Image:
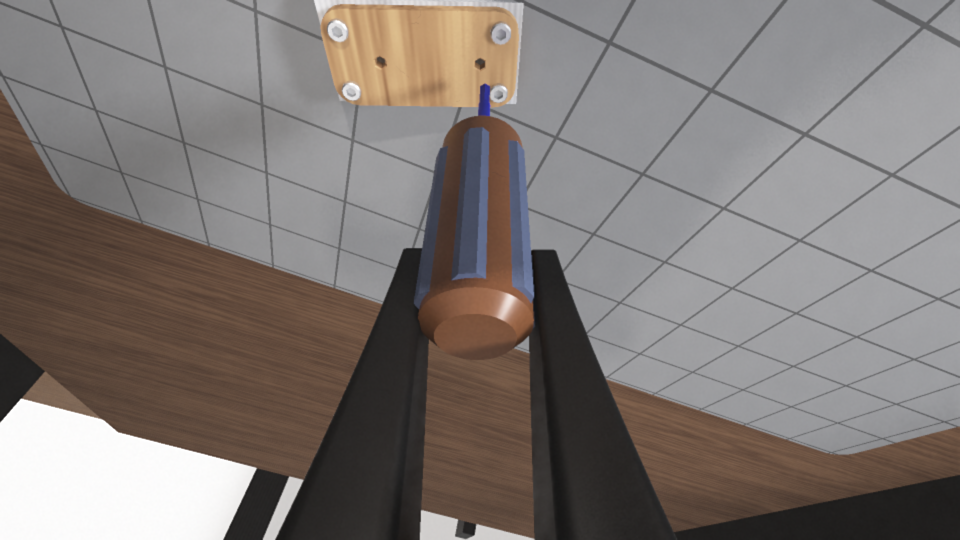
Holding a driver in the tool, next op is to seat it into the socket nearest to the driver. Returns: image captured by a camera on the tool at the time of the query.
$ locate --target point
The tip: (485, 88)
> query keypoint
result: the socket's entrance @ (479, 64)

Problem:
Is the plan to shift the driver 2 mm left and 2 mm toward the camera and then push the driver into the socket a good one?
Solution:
No. Tilt the driver's back end 2 deg away from the camera, pivoting on its tip. Then make that move, and slide it straight in.
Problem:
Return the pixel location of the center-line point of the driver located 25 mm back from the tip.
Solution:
(483, 133)
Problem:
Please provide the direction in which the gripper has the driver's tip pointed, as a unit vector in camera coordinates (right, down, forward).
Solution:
[0.02, -0.76, 0.65]
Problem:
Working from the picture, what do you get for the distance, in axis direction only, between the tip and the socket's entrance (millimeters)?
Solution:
11
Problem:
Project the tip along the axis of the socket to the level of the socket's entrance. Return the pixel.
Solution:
(485, 69)
